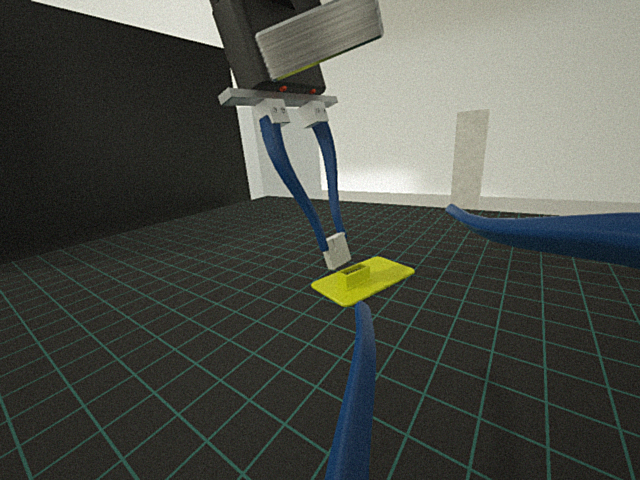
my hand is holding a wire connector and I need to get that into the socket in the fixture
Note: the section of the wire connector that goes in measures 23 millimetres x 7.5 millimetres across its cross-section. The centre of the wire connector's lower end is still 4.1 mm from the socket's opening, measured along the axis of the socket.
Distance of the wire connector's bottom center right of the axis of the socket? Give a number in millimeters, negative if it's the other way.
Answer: -11.5

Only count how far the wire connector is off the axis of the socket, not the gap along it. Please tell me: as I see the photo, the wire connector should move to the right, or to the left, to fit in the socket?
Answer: To the right

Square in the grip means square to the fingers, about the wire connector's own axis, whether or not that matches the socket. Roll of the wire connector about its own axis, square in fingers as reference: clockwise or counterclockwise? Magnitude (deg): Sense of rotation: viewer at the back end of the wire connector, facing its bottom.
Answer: clockwise, 11°
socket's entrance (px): (353, 269)
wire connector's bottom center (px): (340, 264)
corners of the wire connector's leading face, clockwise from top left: (328, 269), (346, 258), (351, 259), (333, 269)
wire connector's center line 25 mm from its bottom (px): (331, 237)
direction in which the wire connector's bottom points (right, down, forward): [0.30, 0.93, 0.19]
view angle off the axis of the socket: 64°
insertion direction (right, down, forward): [0.07, 0.94, 0.34]
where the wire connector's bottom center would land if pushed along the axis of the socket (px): (340, 268)
